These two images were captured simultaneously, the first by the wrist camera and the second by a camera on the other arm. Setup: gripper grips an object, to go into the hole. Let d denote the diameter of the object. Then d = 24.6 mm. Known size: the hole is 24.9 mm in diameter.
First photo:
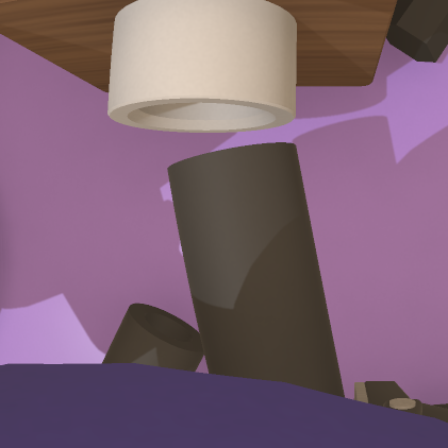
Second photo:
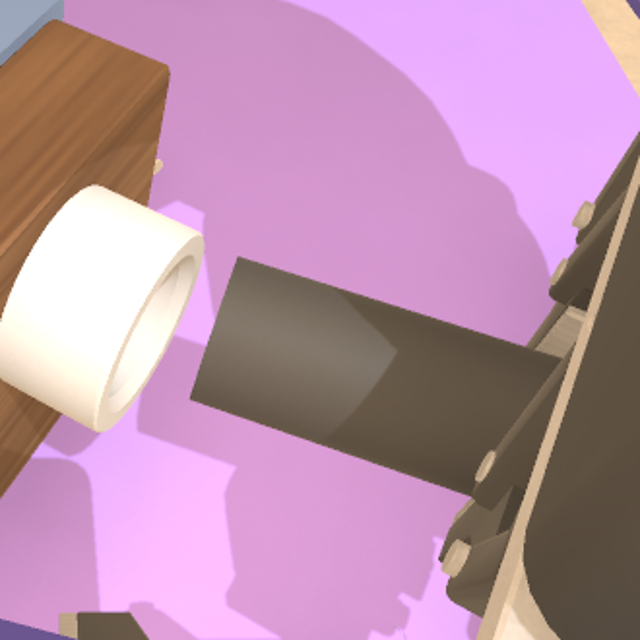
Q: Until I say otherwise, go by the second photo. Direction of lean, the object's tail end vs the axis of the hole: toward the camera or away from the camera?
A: away

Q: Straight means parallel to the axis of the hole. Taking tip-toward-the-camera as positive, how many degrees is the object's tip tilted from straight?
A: 7 degrees

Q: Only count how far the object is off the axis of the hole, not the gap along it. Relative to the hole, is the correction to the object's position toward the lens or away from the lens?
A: Toward the lens

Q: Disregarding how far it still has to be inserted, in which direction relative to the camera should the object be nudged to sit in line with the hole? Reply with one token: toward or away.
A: toward

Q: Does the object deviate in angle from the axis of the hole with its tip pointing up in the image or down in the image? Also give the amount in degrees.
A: down, 8°

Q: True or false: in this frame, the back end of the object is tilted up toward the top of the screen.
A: True
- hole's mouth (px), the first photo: (201, 118)
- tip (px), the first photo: (231, 157)
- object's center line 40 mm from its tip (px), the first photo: (272, 364)
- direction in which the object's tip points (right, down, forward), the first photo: [-0.19, -0.98, -0.01]
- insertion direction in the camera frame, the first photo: [0.00, -1.00, 0.00]
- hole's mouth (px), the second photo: (152, 335)
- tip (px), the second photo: (213, 328)
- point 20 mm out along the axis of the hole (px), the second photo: (265, 392)
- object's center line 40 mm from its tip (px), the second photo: (460, 409)
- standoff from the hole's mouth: 8 mm
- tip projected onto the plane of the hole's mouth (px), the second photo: (170, 307)
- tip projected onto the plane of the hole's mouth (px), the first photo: (232, 116)
